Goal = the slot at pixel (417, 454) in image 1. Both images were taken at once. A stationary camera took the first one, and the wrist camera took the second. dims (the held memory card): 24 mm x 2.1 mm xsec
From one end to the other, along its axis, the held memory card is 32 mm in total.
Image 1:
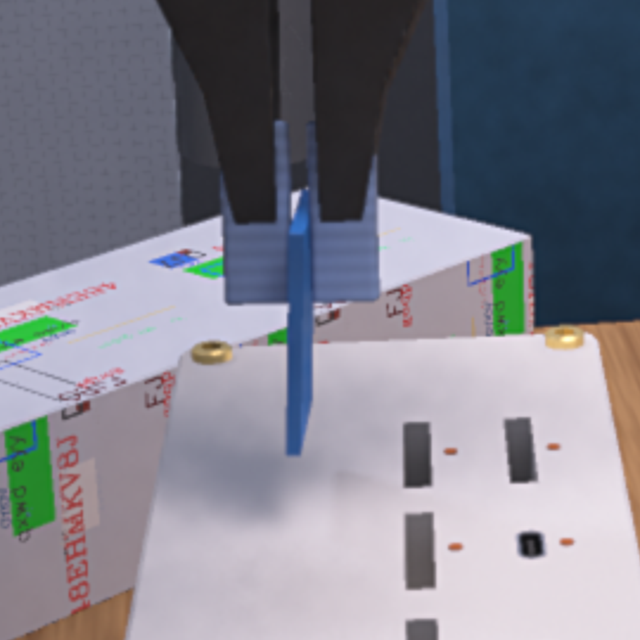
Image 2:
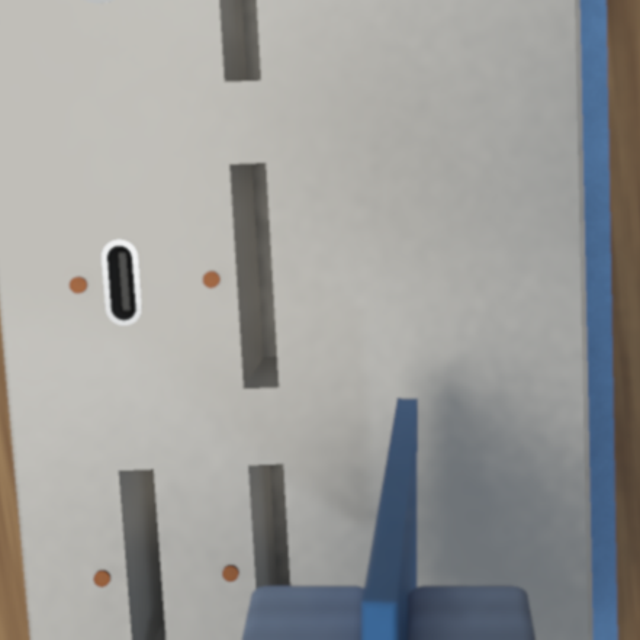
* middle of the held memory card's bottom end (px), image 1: (299, 428)
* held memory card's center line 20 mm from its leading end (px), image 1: (301, 293)
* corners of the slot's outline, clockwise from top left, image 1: (402, 422), (430, 421), (432, 487), (403, 488)
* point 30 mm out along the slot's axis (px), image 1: (409, 260)
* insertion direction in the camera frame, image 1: [0.01, 0.95, 0.32]
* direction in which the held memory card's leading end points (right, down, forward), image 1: [-0.05, 0.96, 0.28]
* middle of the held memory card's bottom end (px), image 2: (407, 507)
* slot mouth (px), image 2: (272, 570)
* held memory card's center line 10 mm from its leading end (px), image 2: (401, 565)
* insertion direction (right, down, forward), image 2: [0.00, -0.09, 1.00]
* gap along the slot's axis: 9 mm
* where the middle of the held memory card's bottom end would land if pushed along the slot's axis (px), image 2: (406, 467)
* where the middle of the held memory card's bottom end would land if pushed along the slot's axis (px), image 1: (302, 490)

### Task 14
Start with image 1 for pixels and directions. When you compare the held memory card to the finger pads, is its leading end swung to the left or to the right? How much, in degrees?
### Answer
3 degrees left

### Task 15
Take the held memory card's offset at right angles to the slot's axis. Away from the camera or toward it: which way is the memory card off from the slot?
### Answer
toward

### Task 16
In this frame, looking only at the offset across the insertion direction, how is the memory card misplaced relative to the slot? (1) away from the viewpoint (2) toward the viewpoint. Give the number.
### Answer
2

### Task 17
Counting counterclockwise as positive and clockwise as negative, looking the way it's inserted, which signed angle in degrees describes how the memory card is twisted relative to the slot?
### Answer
-2°

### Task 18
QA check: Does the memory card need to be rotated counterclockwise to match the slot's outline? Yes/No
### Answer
Yes

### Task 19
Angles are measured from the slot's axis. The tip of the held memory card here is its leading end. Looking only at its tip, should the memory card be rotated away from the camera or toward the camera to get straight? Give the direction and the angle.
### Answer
Away from the camera, 2°

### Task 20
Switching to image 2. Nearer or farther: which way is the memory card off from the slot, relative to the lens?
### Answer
Nearer

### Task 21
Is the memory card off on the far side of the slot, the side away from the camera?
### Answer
No
